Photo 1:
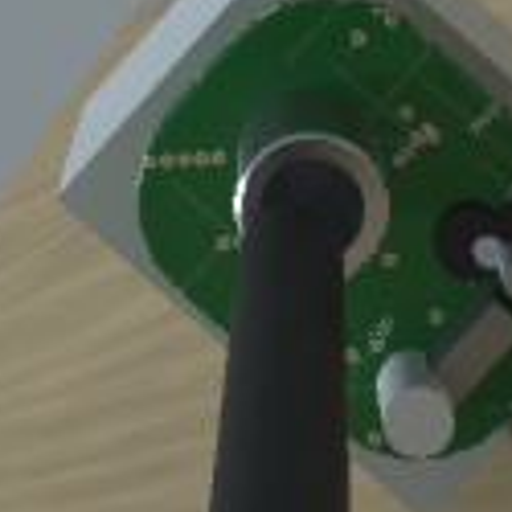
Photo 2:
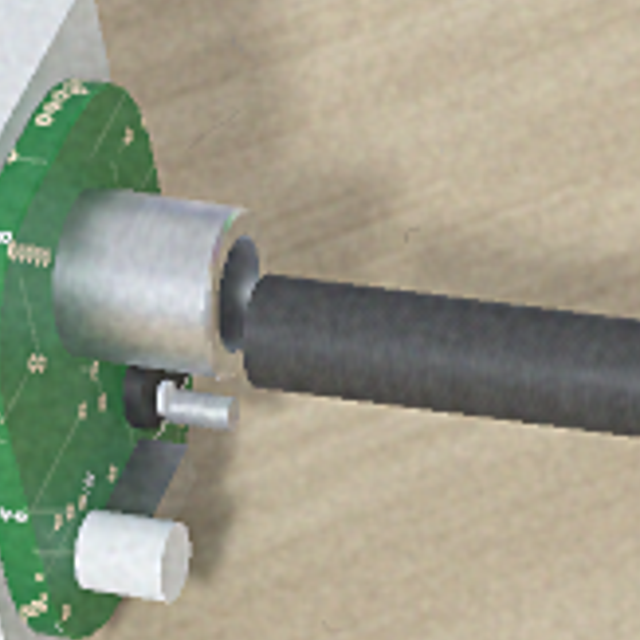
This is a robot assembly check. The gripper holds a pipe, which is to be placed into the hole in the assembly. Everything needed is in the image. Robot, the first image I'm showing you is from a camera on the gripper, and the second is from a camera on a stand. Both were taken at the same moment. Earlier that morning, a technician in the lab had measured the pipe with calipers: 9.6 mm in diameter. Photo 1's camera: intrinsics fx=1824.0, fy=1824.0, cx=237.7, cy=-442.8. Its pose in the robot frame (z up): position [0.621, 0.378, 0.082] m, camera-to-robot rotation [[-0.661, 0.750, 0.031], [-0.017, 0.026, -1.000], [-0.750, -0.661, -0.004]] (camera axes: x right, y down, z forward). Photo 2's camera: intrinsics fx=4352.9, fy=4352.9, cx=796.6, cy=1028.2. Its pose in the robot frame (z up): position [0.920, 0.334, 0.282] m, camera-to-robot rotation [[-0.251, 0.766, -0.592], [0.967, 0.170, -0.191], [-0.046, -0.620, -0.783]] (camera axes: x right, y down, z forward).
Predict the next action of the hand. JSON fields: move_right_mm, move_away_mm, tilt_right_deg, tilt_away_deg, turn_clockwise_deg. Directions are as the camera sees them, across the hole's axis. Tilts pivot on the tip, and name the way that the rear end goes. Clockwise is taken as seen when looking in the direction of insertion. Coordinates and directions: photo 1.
{"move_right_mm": 2.2, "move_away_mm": -2.8, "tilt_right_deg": 2, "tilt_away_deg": 1, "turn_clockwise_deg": 0}

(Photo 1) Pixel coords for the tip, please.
[290, 255]

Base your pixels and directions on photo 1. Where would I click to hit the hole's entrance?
[312, 210]

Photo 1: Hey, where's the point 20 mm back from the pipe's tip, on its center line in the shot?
[286, 352]

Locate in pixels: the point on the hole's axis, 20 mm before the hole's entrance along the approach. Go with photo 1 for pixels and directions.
[317, 302]

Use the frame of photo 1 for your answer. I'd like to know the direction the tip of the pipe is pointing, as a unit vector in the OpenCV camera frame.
[0.05, -0.01, 1.00]

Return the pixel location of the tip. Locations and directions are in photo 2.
[263, 331]

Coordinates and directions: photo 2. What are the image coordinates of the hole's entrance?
[238, 294]

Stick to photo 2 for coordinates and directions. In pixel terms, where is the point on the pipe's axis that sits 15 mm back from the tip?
[433, 352]

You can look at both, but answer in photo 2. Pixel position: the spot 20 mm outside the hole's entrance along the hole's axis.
[464, 327]

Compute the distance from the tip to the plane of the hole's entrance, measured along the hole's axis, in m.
0.0034 m

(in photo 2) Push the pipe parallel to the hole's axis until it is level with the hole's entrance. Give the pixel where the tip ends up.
[225, 325]

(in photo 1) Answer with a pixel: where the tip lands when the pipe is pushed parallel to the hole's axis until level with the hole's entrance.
[290, 240]
